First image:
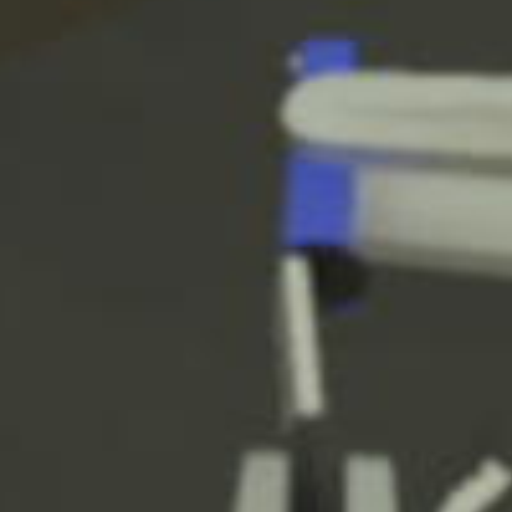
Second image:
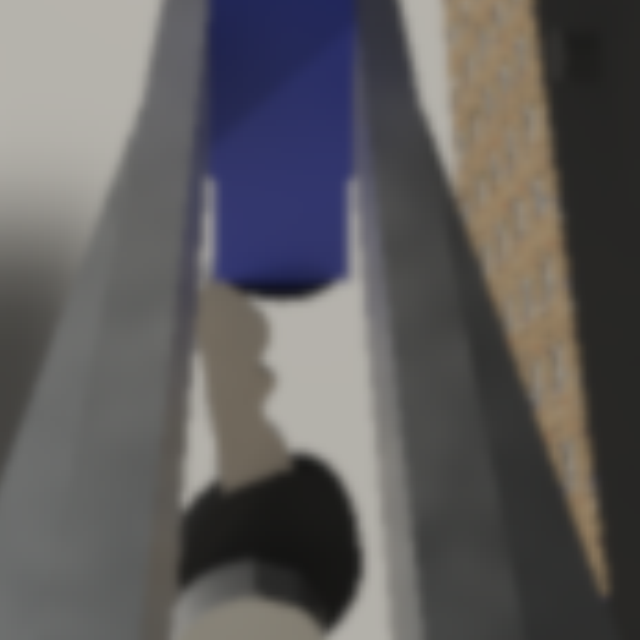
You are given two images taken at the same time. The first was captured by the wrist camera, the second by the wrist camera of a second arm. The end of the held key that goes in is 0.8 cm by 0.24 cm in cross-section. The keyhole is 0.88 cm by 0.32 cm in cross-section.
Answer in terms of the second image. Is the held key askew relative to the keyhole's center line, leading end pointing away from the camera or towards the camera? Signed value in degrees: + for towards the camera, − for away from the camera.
-7
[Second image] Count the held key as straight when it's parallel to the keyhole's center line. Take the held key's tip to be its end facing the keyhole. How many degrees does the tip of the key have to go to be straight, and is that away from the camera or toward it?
7°, toward the camera
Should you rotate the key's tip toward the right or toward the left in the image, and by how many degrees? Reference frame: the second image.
Toward the right, 9°
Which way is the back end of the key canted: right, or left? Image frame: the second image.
It's canted right.
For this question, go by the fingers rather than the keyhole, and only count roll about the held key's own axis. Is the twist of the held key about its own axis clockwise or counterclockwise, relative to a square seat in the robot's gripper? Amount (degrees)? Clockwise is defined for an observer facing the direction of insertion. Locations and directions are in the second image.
Clockwise, 13°
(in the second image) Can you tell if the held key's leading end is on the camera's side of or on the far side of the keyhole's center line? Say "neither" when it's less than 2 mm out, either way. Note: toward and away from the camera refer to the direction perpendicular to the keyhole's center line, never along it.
Far side
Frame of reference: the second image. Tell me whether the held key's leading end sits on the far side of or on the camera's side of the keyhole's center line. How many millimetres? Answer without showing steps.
Far side, 3.9 mm
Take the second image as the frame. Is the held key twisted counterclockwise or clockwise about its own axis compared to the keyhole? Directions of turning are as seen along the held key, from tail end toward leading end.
Clockwise
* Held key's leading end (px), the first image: [286, 261]
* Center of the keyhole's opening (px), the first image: [319, 277]
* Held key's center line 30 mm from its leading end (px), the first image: [306, 473]
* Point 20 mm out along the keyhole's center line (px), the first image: [313, 394]
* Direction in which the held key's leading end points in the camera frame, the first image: [-0.09, -0.77, 0.63]
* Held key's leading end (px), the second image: [220, 261]
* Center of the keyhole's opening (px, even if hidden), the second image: [281, 256]
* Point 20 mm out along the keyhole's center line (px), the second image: [281, 419]
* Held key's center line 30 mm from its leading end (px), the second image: [263, 518]
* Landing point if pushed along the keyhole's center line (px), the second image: [220, 234]
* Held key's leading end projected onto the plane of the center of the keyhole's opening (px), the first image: [287, 244]
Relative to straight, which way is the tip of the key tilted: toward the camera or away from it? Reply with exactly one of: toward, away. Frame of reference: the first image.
toward
